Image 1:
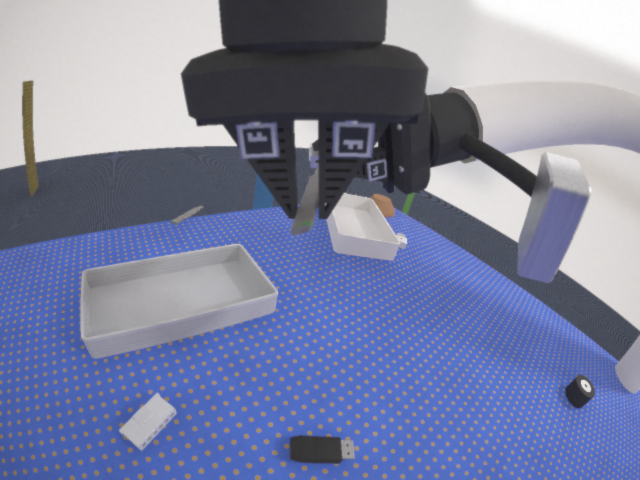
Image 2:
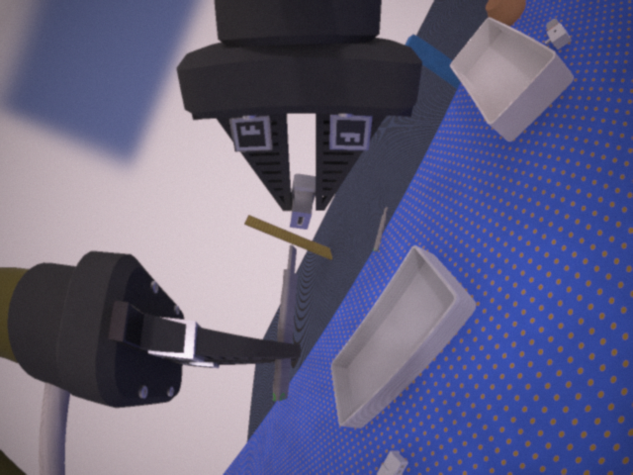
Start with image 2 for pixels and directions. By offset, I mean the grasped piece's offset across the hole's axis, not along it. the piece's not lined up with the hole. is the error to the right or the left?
to the left

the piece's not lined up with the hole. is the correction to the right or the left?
to the right

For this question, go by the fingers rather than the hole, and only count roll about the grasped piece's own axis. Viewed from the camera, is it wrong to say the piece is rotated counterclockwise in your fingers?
No

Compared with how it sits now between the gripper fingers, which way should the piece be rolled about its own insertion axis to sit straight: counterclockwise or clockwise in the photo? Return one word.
clockwise

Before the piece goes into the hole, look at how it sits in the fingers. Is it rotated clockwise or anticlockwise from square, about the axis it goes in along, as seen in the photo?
It's rotated anticlockwise from square.

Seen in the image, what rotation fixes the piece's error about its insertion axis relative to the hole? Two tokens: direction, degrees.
clockwise 26

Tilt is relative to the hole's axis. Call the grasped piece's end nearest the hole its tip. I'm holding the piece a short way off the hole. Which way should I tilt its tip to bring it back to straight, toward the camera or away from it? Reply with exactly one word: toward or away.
away
